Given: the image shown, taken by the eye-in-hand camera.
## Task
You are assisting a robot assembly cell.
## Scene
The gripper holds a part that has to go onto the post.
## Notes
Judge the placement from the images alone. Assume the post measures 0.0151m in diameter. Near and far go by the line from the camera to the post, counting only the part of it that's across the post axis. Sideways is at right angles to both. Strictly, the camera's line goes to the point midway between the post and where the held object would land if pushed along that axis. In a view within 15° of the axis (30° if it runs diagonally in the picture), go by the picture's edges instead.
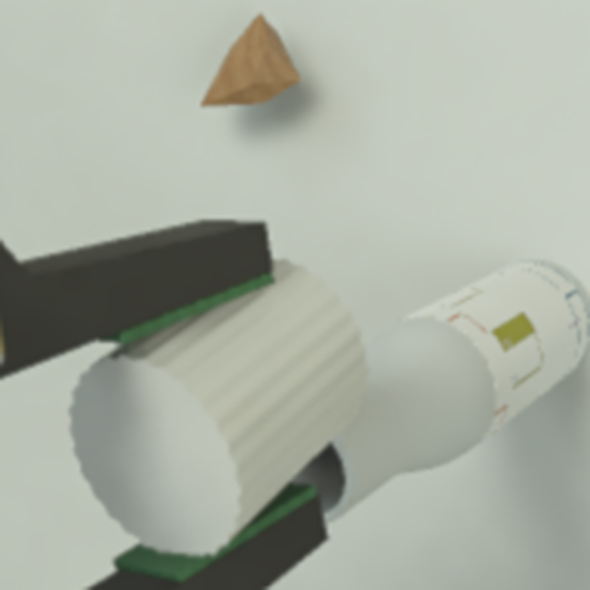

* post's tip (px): x=304, y=468
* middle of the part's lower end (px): x=288, y=347
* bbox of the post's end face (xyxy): [257, 412, 354, 524]
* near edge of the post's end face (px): x=344, y=447
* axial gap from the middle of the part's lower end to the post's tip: 2.3 cm
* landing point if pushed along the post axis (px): x=373, y=307

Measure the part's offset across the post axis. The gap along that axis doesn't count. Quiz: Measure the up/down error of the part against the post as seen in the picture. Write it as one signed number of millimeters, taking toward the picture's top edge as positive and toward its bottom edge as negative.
+13 mm

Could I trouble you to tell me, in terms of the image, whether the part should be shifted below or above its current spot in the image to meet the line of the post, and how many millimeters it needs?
Below, 13 mm

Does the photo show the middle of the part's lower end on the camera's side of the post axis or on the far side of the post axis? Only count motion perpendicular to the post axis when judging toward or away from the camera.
camera's side

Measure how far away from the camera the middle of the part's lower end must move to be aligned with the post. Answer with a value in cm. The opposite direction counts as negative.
2.2

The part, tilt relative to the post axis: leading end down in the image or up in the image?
up

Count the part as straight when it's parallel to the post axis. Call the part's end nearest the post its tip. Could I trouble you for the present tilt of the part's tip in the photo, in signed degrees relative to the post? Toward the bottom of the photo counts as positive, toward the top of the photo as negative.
-7°

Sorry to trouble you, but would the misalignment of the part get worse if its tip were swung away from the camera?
No
